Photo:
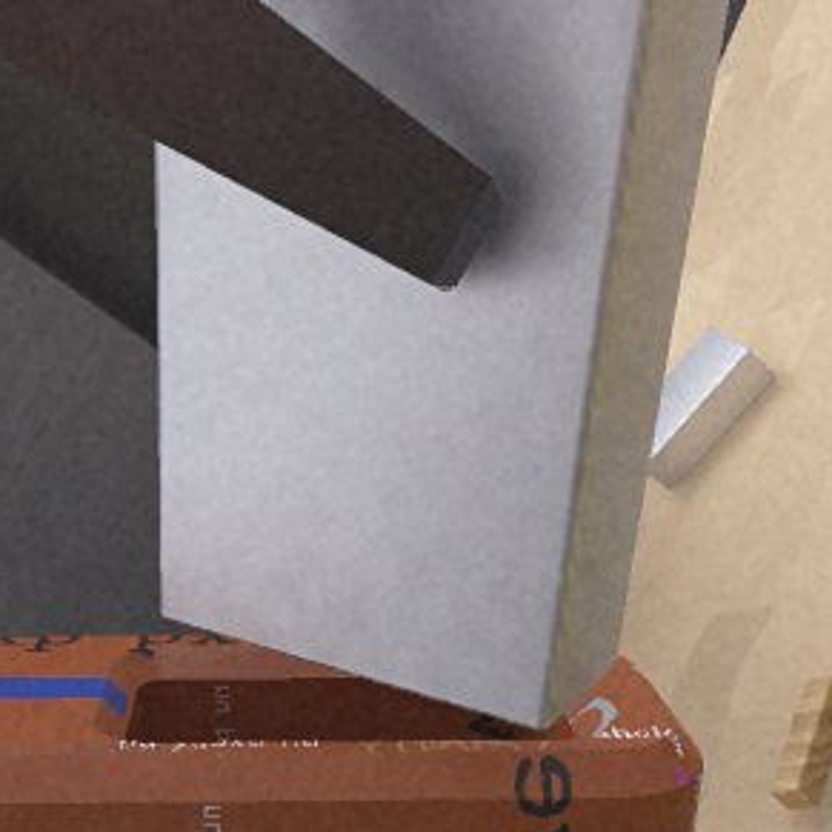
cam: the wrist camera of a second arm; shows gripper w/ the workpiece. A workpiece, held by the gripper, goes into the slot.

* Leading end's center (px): (382, 642)
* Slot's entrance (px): (348, 689)
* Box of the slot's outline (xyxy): [118, 653, 588, 731]
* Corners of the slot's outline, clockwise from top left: (138, 655), (546, 653), (588, 728), (118, 731)
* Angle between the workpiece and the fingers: 63.8 degrees
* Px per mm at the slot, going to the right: 13.3
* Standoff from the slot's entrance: 5.3 mm
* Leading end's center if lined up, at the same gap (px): (349, 622)
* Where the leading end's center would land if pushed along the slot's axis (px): (380, 712)
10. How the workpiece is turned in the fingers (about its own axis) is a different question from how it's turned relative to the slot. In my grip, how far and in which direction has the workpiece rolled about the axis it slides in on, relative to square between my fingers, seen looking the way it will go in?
28.6° clockwise
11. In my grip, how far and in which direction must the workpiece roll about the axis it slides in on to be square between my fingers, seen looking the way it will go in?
28.6° counterclockwise
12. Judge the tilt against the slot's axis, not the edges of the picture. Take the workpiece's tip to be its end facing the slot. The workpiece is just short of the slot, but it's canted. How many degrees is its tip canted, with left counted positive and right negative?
+2.4°
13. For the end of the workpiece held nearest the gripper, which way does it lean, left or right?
right
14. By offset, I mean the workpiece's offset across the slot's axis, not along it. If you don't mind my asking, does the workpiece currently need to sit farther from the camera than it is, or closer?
farther
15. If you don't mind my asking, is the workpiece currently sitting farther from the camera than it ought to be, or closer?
closer
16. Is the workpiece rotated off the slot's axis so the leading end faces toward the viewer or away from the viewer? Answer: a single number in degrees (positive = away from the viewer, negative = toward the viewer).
4.3
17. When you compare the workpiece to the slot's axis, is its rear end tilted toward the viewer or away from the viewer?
Toward
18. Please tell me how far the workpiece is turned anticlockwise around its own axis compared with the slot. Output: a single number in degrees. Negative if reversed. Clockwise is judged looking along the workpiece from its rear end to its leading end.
-33.6
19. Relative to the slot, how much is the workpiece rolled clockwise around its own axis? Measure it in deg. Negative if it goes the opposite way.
33.6
